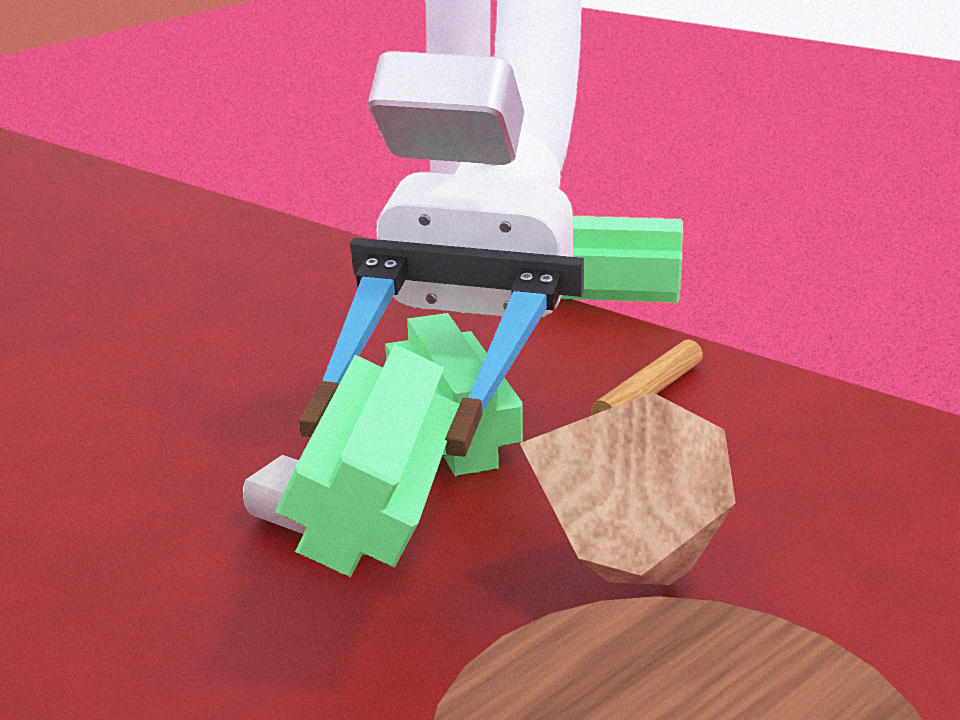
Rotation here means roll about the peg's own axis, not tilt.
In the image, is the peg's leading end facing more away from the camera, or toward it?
toward
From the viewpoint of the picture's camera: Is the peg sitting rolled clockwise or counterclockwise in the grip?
clockwise
